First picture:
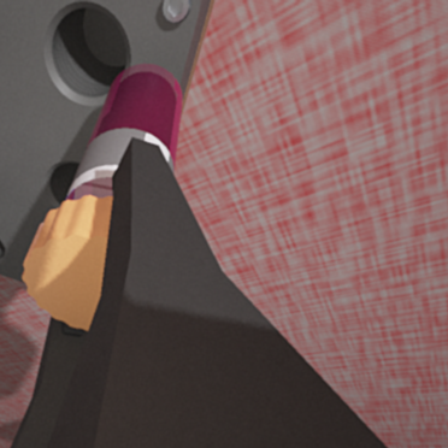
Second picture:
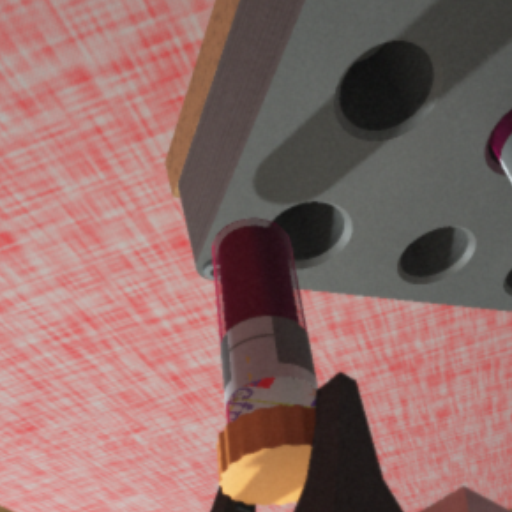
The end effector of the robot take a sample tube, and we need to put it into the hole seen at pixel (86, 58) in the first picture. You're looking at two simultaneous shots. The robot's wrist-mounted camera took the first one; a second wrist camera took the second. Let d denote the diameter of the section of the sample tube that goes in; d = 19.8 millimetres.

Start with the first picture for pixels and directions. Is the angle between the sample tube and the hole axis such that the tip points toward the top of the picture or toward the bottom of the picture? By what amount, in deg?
up, 2°
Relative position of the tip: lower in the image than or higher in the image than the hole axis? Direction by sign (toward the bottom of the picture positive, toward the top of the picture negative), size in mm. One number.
5.2
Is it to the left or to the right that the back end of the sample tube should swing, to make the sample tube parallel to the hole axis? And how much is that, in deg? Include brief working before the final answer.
Tip at x=144, y=102
50 mm back along its center line: x=112, y=228
If it were straight, that would be at x=79, y=213
The difference has a component of 33.3 px to the right
At about 5.25 px/mm, that's 33.3 / 5.25 = 6.3 mm
Its back end leans asin(6.3 / 50) = 7° that way, so its tip points to the left
=> left, 7°
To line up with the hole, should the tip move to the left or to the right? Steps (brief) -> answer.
Tip at x=144, y=102, hole at x=86, y=58
Gap along the axis ≈ 10.6 mm
Pushed straight in, it lands at x=153, y=87
Its miss has a component of 69.3 px to the right
Scale that way ≈ 3.43 px/mm
Offset = 69.3 / 3.43 = 20.2 mm
=> left
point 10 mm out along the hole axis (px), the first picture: x=73, y=70
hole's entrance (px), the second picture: x=307, y=237
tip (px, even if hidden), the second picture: x=251, y=246
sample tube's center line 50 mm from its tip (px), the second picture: x=274, y=411
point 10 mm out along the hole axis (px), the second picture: x=316, y=263
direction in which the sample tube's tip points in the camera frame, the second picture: [-0.17, -0.81, 0.56]
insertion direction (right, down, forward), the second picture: [-0.27, -0.84, 0.48]
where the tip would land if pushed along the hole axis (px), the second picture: x=243, y=216
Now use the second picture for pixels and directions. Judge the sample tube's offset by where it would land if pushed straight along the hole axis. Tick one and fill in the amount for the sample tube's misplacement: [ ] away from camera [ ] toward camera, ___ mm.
Toward camera, 14.6 mm
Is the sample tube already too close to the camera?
Yes
